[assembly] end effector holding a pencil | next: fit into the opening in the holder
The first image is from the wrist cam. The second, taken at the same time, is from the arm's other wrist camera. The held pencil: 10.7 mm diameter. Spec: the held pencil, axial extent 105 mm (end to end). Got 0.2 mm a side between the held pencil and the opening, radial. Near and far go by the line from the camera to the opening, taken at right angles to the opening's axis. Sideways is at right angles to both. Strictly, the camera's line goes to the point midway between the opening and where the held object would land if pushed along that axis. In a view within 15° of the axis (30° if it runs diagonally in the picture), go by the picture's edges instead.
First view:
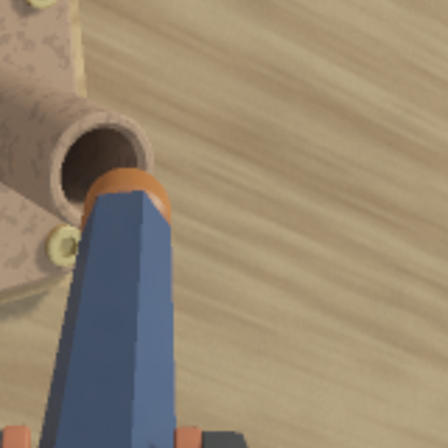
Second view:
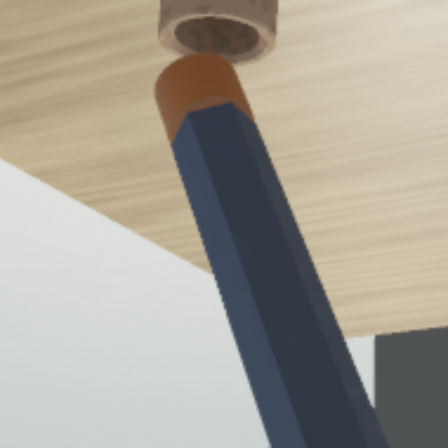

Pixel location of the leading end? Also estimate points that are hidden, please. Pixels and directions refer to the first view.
(127, 209)
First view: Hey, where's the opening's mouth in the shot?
(102, 172)
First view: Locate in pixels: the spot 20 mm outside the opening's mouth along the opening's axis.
(181, 214)
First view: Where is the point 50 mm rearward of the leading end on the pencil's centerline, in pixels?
(115, 347)
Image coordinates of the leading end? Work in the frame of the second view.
(194, 81)
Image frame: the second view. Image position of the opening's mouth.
(216, 41)
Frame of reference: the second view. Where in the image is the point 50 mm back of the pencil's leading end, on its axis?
(307, 388)
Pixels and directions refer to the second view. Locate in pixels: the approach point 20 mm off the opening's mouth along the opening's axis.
(206, 182)
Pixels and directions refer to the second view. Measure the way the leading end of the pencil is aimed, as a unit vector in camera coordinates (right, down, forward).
[-0.36, -0.62, 0.70]
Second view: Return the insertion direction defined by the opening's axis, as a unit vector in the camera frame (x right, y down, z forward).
[-0.01, -0.89, 0.45]
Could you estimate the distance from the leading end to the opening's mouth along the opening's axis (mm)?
6.9 mm
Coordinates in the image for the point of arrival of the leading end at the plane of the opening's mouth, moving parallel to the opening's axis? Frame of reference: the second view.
(198, 34)
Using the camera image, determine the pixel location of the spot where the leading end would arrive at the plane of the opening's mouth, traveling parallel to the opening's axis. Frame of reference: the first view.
(101, 194)
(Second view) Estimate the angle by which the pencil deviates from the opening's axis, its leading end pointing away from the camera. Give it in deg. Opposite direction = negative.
25
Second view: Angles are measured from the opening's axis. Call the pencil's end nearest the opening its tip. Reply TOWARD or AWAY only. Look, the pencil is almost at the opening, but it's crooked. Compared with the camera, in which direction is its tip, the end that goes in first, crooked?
AWAY
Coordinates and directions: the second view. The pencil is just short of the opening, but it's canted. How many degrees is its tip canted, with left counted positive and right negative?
+16°
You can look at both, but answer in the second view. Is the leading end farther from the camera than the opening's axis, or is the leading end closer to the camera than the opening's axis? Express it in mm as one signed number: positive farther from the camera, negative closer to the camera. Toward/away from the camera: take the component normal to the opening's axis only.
-1.5
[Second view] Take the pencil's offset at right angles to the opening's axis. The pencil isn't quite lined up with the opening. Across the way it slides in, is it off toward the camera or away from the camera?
toward
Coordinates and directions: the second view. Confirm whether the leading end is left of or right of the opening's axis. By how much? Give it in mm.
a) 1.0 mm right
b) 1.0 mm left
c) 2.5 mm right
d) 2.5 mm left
d
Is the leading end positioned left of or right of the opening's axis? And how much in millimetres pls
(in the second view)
Left, 2.5 mm
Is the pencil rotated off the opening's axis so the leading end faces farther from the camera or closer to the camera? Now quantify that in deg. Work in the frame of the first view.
Farther, 27°
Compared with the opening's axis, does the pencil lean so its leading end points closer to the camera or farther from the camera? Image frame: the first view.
Farther
